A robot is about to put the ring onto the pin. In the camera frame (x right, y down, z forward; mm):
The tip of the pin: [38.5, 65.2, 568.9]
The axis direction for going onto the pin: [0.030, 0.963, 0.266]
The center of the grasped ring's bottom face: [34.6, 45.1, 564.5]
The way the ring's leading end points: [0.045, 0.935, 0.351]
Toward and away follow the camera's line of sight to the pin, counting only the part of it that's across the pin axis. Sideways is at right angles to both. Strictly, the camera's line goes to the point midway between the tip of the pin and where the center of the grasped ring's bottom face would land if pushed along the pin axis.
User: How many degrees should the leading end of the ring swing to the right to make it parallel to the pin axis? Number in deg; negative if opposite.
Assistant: -1

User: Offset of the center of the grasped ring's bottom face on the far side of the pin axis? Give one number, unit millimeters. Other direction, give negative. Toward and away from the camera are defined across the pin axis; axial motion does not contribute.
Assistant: 0.9

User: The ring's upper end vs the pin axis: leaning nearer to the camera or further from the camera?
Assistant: Nearer

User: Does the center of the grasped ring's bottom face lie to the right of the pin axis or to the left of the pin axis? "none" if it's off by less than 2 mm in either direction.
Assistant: Left
